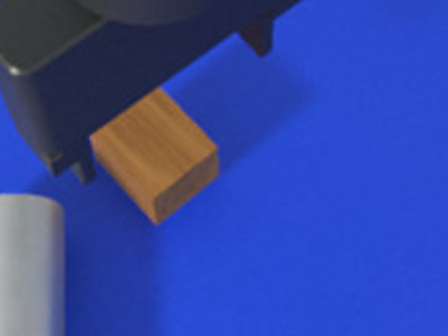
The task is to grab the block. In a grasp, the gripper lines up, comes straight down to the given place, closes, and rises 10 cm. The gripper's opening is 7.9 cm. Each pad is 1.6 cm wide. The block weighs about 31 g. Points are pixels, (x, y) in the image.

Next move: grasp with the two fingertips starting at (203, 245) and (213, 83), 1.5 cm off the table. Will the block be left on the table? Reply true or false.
true
